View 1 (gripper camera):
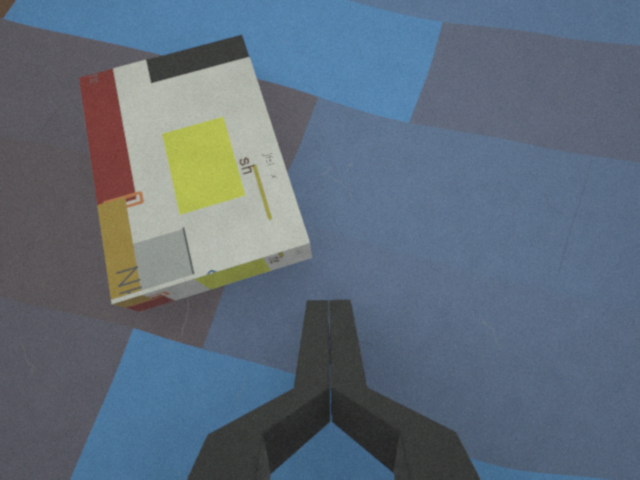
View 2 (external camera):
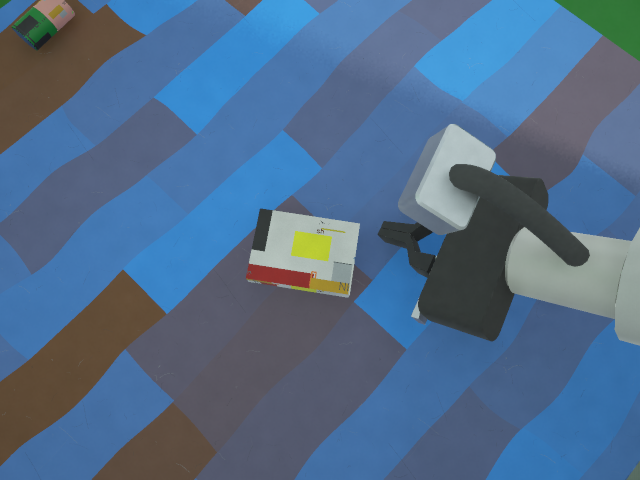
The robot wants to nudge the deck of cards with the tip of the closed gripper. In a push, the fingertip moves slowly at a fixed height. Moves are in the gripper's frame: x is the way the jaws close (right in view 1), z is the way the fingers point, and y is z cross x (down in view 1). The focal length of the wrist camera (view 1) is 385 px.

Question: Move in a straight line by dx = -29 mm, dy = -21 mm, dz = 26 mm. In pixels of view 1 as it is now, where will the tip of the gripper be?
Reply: (237, 216)

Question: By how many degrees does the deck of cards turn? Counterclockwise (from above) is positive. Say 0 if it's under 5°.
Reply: 0
